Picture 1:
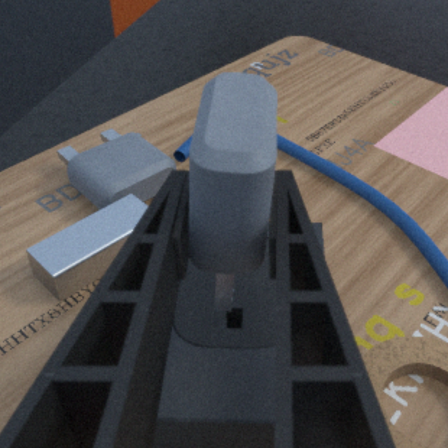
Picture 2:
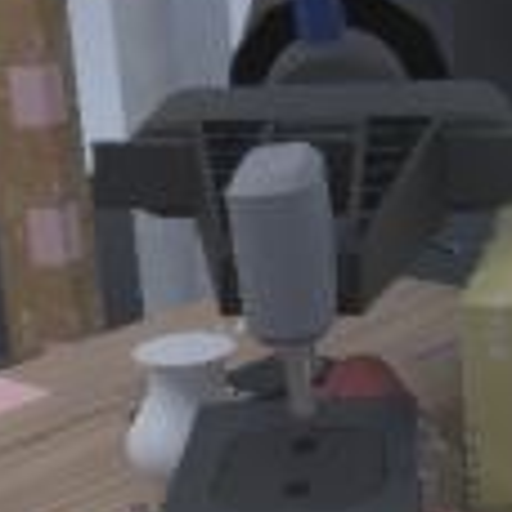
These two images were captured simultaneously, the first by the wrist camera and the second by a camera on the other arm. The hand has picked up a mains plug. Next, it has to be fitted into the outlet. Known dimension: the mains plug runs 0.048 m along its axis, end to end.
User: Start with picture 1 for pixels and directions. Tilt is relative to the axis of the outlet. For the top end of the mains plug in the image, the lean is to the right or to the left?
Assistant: right
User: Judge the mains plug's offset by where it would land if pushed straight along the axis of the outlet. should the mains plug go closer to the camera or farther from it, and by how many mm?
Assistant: farther from the camera, 6 mm
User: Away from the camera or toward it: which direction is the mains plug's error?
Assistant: Toward the camera.
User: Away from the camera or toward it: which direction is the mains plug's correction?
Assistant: Away from the camera.
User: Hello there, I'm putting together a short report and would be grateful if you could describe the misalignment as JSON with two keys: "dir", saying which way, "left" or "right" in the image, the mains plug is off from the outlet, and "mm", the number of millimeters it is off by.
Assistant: {"dir": "left", "mm": 2}
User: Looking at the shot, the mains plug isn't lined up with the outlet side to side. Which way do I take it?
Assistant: Right
